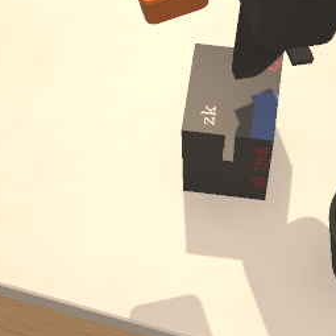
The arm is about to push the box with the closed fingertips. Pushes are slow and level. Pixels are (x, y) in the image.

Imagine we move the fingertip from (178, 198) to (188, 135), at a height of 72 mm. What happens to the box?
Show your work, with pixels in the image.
In the image, it goes mostly up.
The center of mass is at (231, 124). Projected to the push's height, it's at (232, 109).
The push's line passes left of the center of mass.
Pushing up, left of the center of mass, turns it clockwise.
Answer: It slides, and turns clockwise by about 20° (seen from above).
